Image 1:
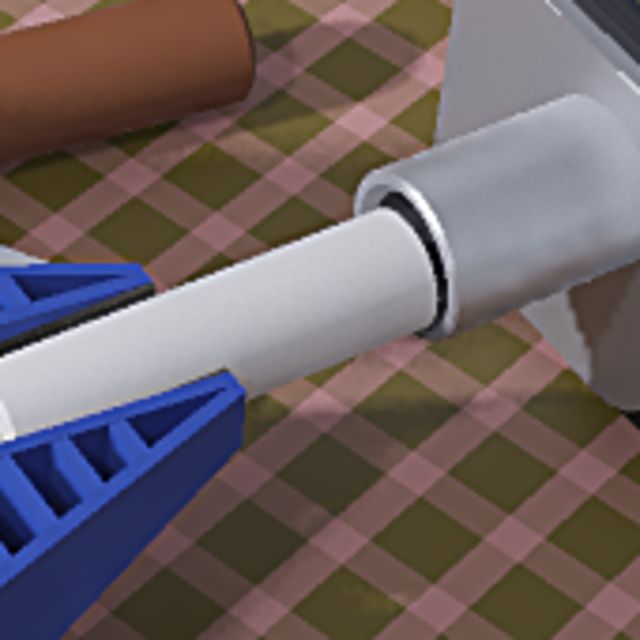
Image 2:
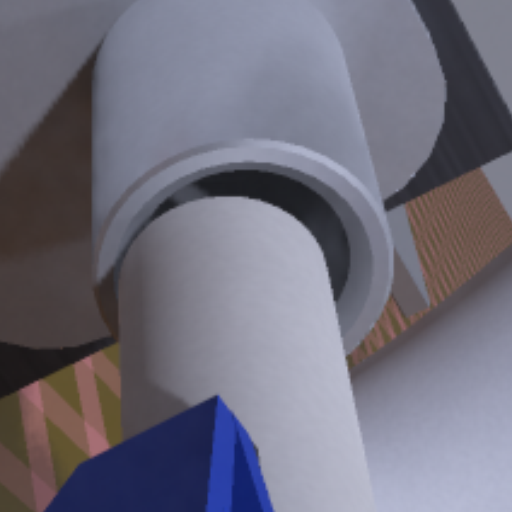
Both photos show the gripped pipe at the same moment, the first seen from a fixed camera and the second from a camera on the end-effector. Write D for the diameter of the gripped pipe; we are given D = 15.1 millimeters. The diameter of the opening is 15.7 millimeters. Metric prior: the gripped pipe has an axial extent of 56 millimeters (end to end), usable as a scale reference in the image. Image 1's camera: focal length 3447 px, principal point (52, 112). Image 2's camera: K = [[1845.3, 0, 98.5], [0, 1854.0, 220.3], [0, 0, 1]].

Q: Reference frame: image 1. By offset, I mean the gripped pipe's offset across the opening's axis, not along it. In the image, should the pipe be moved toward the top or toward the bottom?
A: Top
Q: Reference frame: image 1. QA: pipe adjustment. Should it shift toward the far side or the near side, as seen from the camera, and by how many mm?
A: Near side, 1.3 mm
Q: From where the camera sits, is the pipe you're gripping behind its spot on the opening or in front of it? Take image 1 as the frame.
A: Behind
